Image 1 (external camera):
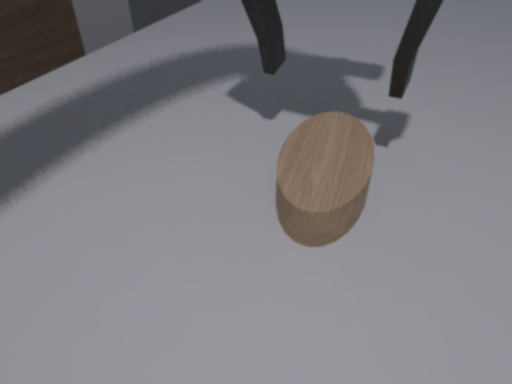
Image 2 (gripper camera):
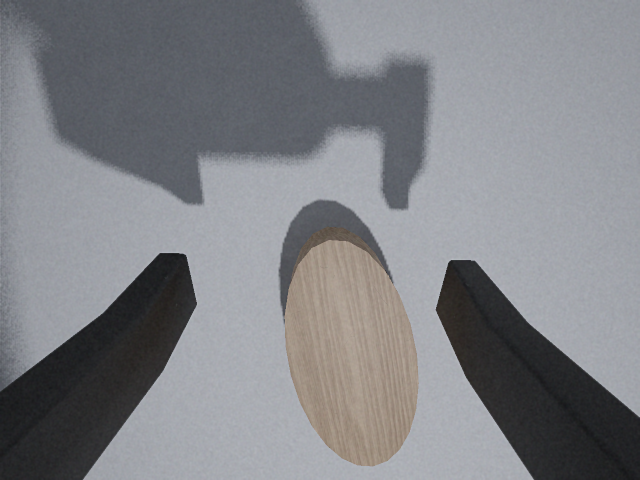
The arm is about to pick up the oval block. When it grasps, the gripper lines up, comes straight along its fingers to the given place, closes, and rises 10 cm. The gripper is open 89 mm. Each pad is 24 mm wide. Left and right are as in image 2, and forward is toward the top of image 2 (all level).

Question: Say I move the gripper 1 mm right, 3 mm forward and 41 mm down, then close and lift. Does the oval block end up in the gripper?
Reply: No.

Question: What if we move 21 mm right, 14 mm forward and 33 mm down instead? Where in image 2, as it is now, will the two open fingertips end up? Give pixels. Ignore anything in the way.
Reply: (266, 223) and (465, 228)

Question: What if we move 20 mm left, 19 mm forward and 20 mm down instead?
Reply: (156, 216) and (377, 222)

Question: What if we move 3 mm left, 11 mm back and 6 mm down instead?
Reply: (194, 303) and (426, 308)

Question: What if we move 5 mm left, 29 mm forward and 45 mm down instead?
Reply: (211, 185) and (401, 190)
